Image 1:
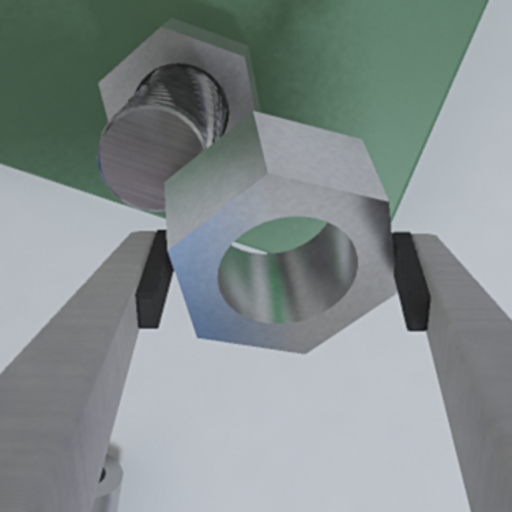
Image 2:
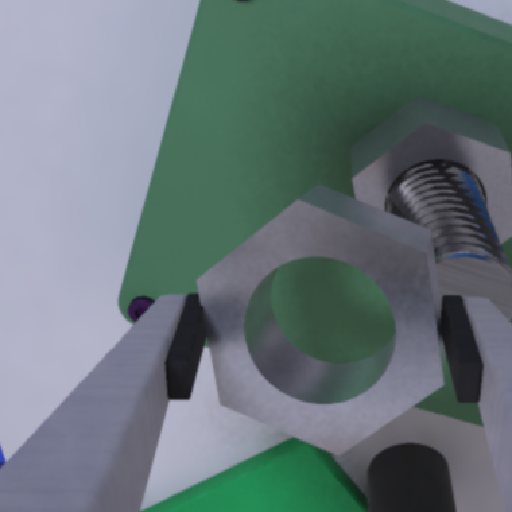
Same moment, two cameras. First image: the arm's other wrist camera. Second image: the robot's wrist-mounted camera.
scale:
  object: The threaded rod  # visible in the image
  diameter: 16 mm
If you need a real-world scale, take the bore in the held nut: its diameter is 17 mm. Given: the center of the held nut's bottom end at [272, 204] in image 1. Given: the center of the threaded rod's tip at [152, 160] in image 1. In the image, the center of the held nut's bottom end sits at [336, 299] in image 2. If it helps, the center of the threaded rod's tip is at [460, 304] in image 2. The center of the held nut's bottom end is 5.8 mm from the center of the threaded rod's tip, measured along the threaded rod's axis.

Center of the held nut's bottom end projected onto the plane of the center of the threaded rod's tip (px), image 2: [336, 276]
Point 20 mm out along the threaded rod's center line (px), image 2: [483, 399]
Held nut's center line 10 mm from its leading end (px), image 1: [284, 253]
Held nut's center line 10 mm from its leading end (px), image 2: [324, 322]
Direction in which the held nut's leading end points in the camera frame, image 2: [0.15, -0.23, 0.96]

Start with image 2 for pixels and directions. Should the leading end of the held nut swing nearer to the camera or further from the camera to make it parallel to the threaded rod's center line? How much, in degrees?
Nearer, 18°

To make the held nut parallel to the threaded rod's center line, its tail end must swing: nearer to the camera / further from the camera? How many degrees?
Further, 18°

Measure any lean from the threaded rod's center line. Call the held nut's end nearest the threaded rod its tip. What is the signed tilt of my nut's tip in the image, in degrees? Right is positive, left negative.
6°

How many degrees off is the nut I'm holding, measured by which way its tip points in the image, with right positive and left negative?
6°

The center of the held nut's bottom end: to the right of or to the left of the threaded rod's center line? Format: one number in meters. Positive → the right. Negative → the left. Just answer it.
-0.016

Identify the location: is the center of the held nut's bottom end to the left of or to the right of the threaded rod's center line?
Left
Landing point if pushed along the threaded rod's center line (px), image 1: [273, 190]
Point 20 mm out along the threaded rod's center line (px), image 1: [123, 211]

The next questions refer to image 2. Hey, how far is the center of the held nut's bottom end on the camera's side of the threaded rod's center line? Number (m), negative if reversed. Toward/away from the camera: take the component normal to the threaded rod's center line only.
0.007

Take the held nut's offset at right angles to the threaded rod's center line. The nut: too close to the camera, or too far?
Too close
